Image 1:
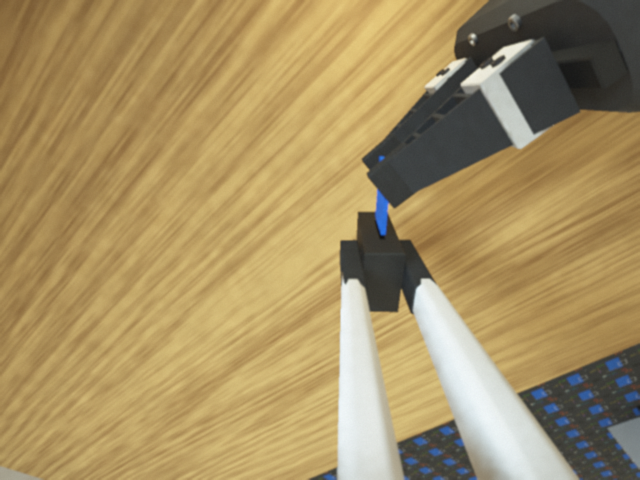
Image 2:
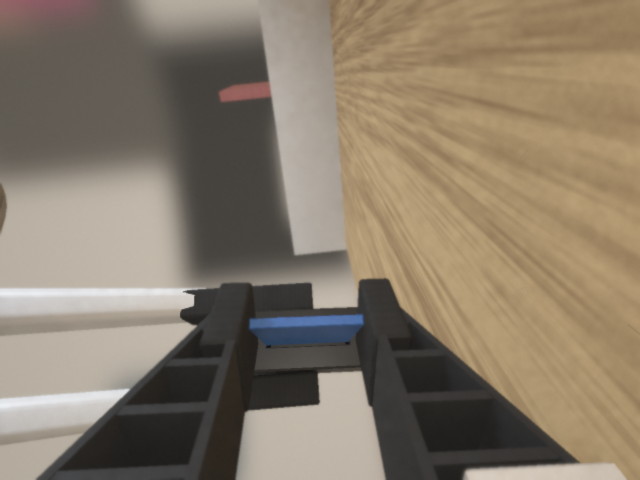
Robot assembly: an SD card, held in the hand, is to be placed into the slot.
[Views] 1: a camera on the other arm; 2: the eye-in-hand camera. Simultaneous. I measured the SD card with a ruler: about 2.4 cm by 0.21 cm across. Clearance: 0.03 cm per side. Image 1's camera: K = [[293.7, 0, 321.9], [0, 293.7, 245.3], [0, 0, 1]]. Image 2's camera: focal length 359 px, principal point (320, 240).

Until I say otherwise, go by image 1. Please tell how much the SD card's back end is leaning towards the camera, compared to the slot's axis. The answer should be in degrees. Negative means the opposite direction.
0
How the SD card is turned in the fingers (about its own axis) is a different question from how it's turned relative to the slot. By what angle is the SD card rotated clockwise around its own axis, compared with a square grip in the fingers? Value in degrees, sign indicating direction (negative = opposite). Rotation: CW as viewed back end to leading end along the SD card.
0
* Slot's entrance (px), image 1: (379, 228)
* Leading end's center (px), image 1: (379, 225)
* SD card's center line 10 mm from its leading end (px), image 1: (381, 206)
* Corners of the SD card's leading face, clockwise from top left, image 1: (375, 216), (379, 216), (385, 235), (380, 235)
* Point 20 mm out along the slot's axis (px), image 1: (382, 191)
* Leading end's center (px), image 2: (307, 340)
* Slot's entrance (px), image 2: (308, 341)
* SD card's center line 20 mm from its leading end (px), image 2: (306, 329)
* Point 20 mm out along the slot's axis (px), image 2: (308, 331)
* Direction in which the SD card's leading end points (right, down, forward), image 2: [-0.03, 0.38, 0.92]
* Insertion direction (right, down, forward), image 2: [-0.03, 0.38, 0.92]
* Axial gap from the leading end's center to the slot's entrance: 2.3 mm
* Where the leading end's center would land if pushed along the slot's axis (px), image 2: (307, 340)
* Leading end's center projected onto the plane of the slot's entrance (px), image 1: (379, 229)
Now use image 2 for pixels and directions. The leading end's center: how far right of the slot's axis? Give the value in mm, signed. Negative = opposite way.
-0.3
